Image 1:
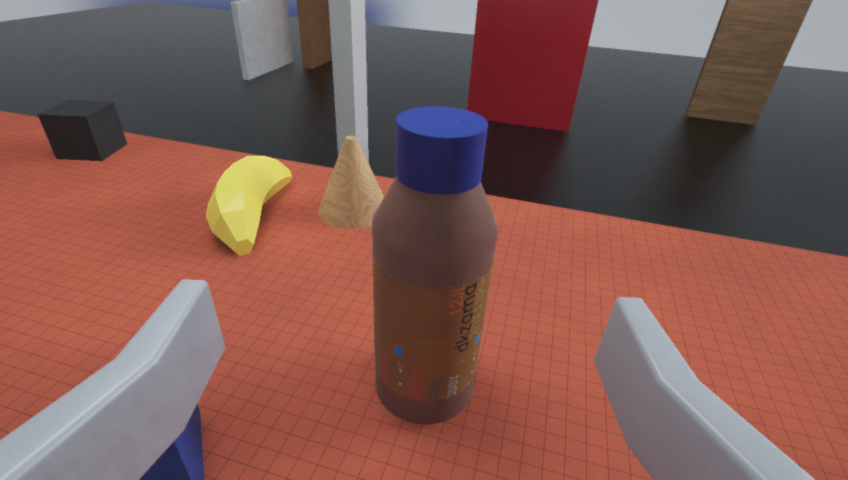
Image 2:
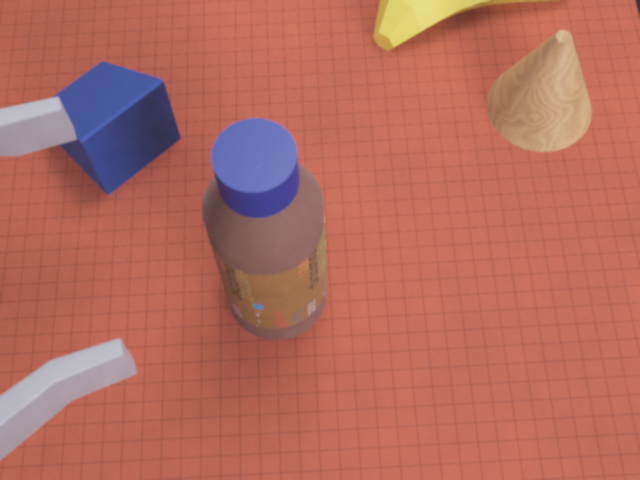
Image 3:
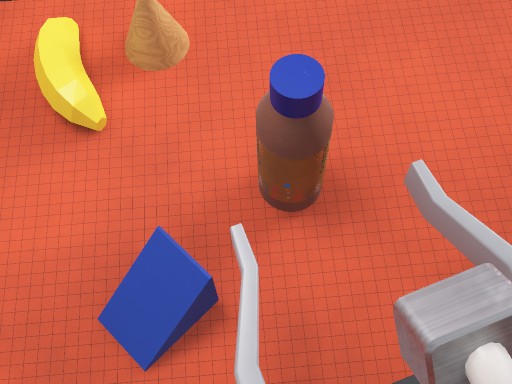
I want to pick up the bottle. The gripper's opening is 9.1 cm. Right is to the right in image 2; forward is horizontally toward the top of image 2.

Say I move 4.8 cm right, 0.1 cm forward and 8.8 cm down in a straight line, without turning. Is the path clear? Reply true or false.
false
